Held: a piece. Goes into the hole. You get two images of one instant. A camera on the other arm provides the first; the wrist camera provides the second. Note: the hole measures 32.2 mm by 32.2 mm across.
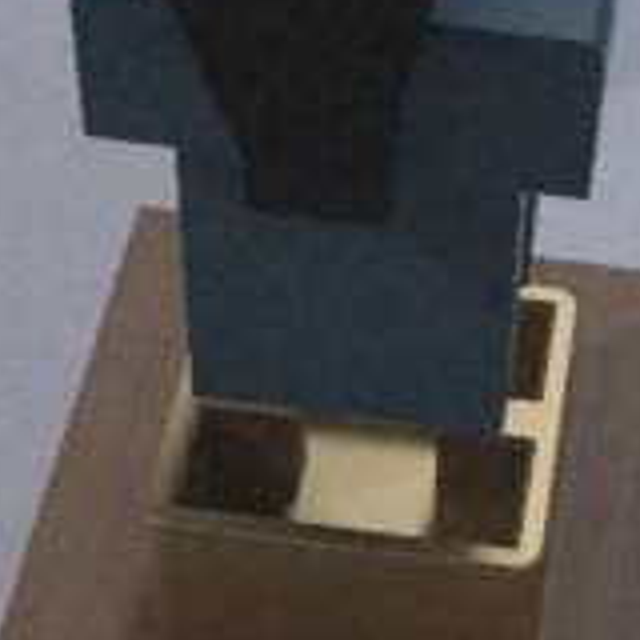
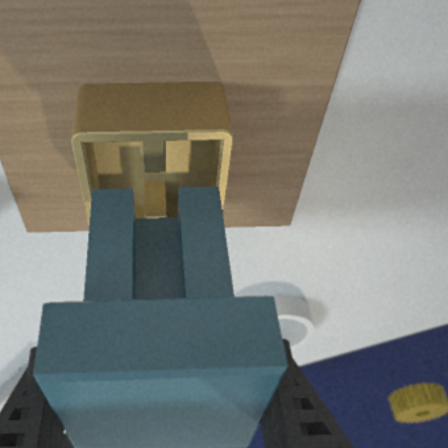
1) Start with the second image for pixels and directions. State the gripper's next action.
It's lined up and straight, so slide it straight in.
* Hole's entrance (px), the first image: (370, 399)
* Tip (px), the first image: (371, 305)
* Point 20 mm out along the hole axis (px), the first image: (373, 250)
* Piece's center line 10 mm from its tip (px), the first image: (372, 227)
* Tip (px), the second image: (157, 232)
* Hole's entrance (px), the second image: (154, 195)
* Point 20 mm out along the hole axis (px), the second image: (156, 253)
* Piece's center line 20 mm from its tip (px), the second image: (159, 298)
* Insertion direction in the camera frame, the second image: [-0.04, -0.84, 0.55]
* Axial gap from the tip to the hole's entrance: 13 mm
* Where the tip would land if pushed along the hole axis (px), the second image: (156, 195)
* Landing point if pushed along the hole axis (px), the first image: (370, 401)
